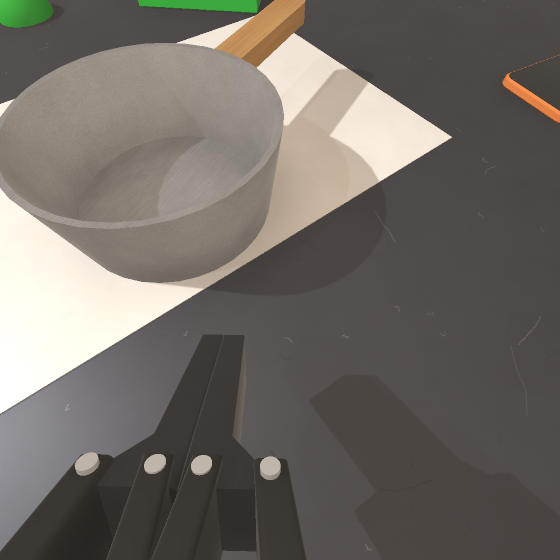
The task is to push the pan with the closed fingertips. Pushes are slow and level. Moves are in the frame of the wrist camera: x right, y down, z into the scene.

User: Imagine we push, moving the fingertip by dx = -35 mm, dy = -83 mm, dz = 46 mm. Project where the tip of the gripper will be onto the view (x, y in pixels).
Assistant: (174, 182)

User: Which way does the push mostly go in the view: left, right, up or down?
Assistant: up

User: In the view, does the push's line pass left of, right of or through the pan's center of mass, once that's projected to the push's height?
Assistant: Through it

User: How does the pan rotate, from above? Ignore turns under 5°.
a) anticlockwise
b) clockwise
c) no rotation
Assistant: c
